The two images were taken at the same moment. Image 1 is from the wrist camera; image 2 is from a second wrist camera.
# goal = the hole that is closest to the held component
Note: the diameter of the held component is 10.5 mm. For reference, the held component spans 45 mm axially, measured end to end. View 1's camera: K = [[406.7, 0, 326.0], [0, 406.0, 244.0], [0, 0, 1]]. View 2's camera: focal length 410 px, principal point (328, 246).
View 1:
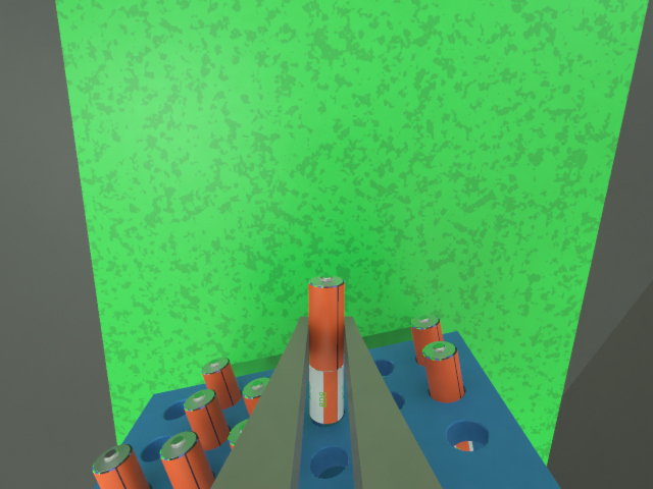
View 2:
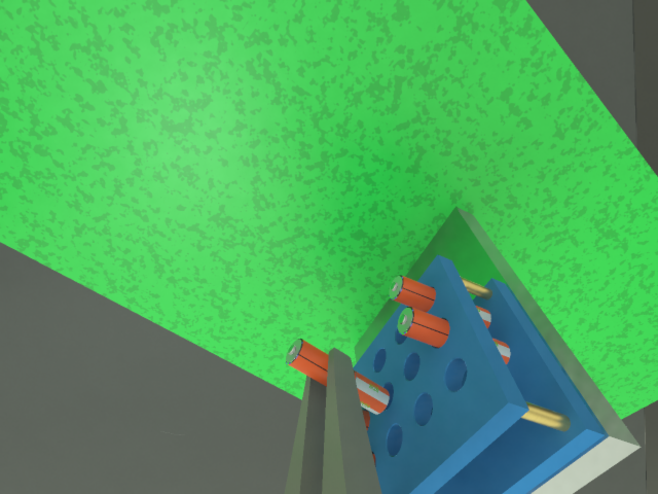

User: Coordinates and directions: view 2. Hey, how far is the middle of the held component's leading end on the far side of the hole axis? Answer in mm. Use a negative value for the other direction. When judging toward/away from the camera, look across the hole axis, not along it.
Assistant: -2.7
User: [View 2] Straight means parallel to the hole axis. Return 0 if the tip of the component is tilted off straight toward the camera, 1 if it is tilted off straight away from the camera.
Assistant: 1
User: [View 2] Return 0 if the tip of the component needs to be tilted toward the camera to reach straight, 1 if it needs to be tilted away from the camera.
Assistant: 0
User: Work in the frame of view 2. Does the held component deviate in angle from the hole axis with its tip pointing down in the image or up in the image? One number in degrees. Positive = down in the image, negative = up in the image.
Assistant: 10.8
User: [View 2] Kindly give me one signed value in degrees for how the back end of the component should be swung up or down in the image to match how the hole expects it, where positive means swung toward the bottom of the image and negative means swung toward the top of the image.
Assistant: +10.8°
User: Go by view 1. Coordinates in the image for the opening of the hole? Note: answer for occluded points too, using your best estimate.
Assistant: (328, 414)
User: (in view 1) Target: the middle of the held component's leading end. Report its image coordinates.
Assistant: (326, 413)
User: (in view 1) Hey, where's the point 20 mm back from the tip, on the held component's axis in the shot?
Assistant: (326, 356)
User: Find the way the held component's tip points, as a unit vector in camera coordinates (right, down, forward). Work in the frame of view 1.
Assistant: [0.00, 0.97, 0.24]
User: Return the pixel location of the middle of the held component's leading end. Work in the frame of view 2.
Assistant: (380, 401)
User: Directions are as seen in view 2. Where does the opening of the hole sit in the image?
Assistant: (385, 396)
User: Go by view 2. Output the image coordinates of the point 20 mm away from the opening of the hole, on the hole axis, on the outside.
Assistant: (343, 382)
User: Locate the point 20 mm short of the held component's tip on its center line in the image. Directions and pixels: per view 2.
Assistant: (343, 379)
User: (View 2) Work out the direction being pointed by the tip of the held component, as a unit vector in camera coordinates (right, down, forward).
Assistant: [0.77, 0.55, 0.32]
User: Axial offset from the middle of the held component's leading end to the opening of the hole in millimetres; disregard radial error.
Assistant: 3.2 mm
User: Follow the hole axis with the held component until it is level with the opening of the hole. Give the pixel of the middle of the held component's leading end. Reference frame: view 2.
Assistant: (387, 403)
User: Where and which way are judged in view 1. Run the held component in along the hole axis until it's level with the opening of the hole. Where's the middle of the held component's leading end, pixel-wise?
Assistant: (328, 422)
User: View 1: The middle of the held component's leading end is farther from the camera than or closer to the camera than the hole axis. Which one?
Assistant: closer
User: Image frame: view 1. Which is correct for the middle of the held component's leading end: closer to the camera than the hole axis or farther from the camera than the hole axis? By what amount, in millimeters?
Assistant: 3.8 mm closer
